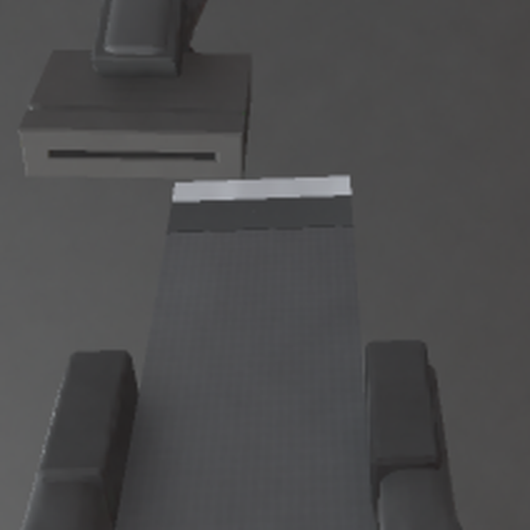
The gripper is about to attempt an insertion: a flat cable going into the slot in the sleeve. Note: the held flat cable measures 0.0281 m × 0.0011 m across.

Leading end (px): (262, 181)
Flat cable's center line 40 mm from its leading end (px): (249, 430)
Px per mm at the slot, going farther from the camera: 4.3
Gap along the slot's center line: 9.8 mm
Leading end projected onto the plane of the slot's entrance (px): (265, 139)
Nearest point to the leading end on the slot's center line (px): (122, 199)
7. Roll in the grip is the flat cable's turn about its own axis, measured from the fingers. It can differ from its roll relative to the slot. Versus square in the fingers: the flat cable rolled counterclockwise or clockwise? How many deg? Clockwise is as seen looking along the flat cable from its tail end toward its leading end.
0°
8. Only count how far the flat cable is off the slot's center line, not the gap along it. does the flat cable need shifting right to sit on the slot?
no
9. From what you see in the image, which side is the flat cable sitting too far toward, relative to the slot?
The right
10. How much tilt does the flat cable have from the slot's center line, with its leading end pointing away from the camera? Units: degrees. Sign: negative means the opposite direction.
0
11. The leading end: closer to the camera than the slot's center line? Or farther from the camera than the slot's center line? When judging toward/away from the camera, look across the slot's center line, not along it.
Closer
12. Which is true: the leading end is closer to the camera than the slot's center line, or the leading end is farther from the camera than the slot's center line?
Closer
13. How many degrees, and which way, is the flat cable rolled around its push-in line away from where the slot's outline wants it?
4° counterclockwise.
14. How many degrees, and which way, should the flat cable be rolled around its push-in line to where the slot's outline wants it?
4° clockwise.
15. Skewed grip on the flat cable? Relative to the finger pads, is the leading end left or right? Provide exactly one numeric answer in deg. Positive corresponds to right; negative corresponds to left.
0
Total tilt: 1°
